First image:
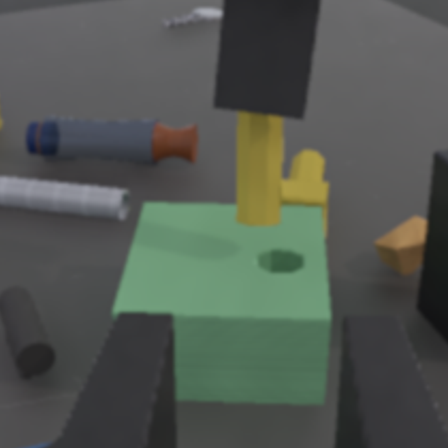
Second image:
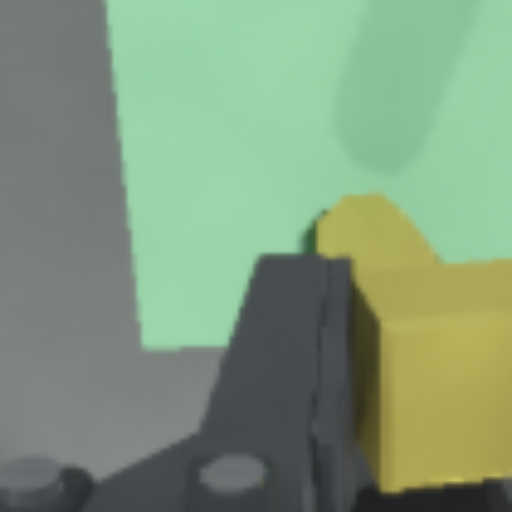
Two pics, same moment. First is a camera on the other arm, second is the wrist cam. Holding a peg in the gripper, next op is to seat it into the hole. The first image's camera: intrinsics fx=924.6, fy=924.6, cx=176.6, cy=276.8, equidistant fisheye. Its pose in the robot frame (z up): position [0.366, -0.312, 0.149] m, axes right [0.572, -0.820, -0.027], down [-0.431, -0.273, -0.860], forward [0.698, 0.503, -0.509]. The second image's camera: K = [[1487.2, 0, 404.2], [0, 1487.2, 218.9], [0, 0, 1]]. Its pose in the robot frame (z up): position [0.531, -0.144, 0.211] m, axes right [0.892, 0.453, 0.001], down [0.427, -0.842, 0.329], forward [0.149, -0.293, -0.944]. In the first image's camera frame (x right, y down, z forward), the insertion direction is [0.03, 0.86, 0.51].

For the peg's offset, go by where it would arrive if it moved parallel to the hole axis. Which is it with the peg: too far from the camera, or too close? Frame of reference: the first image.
Too far from the camera, 2.6 mm.

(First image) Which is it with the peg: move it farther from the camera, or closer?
Move it closer to the camera, 2.6 mm.

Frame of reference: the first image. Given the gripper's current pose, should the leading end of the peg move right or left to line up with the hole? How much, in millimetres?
6.2 mm right

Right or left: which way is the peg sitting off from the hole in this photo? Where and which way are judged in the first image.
left

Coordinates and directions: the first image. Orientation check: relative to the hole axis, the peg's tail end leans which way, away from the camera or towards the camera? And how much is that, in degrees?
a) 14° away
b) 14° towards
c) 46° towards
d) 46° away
a

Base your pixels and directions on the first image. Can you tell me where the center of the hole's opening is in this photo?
[280, 260]

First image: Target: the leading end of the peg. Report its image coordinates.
[258, 221]

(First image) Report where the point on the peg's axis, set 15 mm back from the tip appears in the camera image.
[259, 165]

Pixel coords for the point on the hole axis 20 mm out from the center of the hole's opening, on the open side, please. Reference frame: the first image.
[282, 192]

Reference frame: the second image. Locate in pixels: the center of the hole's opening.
[347, 256]

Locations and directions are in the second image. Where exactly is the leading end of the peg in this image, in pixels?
[362, 237]

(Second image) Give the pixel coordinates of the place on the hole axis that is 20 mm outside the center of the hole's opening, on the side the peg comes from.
[341, 314]

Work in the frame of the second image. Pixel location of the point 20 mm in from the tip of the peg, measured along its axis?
[401, 295]

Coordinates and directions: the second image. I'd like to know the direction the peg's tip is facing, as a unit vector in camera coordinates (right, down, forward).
[-0.24, -0.31, 0.92]

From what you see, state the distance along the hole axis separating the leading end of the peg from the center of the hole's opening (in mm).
10.2

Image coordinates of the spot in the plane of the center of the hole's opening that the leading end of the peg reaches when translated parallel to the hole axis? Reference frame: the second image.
[364, 211]

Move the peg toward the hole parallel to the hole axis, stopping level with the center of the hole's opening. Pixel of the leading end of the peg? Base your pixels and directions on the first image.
[258, 254]
